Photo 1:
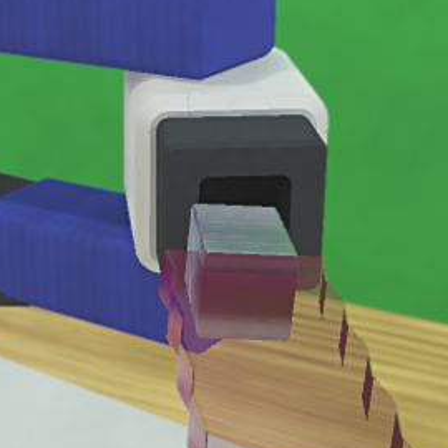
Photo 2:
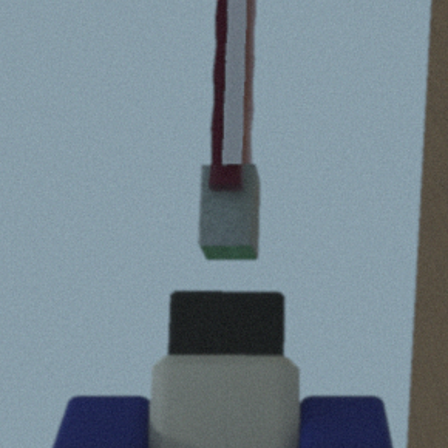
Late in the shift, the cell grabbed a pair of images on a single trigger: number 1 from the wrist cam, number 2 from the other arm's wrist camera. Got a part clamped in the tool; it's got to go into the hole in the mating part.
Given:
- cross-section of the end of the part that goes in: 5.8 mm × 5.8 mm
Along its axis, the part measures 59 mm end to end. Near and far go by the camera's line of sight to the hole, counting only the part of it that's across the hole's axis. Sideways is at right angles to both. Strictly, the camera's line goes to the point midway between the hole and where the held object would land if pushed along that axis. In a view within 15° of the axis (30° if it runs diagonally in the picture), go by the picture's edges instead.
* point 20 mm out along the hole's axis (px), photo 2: (233, 126)
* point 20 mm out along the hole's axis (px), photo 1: (294, 341)
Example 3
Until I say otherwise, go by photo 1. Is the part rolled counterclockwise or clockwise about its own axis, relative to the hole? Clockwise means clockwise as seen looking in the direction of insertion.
clockwise
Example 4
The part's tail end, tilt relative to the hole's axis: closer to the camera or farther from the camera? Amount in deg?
0 degrees
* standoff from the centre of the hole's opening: 0.0051 m
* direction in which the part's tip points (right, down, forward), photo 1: [0.01, -0.35, 0.94]
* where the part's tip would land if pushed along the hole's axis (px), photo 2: (227, 299)
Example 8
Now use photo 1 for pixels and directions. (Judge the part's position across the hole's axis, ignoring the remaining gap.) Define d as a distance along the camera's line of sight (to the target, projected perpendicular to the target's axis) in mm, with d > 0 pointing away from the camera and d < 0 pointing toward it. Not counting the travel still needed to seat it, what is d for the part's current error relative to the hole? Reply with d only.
-0.7
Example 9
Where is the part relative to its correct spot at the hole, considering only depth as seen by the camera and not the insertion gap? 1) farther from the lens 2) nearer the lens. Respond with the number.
2
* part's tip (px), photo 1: (230, 244)
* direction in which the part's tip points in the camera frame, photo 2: [-0.02, 0.97, -0.23]
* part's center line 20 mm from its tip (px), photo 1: (277, 384)
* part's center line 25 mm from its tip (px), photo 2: (235, 34)
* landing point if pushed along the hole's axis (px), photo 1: (220, 218)
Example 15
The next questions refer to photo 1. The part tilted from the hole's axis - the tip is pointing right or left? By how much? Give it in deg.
right, 1 degree
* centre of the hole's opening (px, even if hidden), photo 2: (229, 303)
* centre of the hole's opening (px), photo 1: (244, 219)
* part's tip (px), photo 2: (228, 252)
